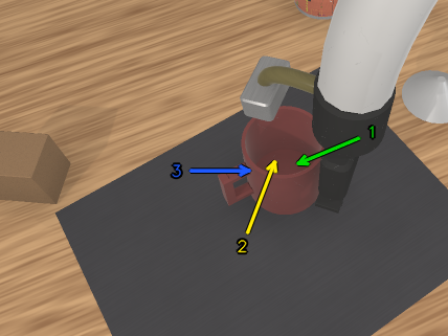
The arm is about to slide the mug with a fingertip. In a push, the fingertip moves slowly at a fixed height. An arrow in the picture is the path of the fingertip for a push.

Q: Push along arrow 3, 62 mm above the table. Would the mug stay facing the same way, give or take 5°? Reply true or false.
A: false

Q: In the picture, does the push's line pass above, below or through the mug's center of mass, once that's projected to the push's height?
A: Below it

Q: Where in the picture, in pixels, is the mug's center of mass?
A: (279, 167)

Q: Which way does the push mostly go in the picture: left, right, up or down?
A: right

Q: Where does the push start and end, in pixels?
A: From (191, 170) to (248, 170)
